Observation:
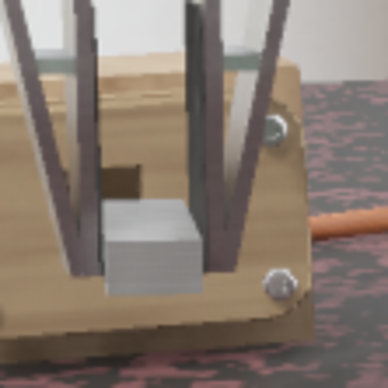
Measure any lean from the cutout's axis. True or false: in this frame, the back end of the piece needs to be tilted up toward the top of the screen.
True
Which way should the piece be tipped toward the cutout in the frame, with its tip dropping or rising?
dropping
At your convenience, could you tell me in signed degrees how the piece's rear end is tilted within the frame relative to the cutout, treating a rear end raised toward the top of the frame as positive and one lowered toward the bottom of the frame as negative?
-2°
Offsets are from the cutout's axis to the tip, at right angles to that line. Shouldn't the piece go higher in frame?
No
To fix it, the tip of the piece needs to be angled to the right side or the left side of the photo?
It needs to be angled to the left side.
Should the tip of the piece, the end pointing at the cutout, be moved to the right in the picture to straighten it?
No
